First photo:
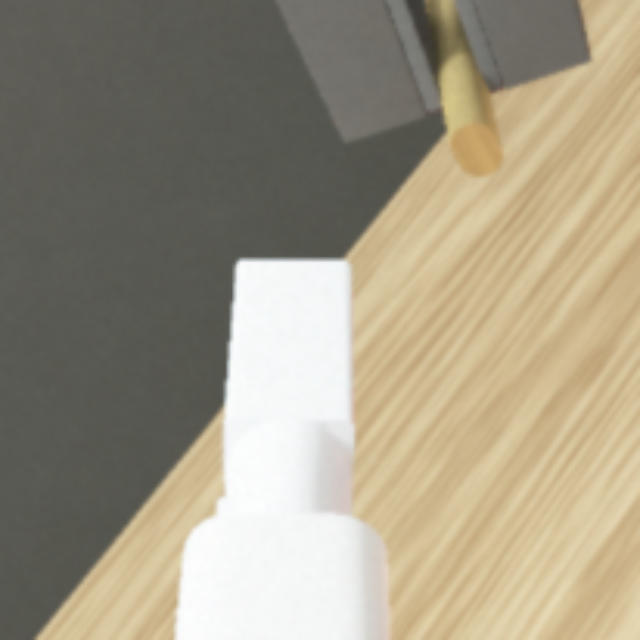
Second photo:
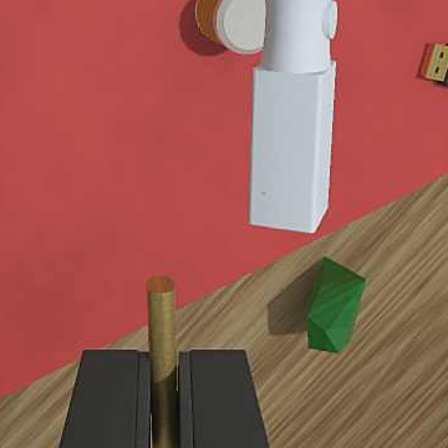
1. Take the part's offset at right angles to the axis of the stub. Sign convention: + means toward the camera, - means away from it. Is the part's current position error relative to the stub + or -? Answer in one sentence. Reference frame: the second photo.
The error is -.
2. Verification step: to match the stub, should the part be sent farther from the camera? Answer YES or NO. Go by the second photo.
NO
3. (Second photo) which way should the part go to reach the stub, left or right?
left
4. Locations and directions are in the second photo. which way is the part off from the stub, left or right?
right
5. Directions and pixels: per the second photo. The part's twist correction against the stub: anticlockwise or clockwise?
The twist correction is anticlockwise.
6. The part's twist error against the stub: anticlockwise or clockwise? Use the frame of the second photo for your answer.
The twist error is clockwise.
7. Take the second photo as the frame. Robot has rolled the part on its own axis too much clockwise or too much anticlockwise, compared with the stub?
clockwise
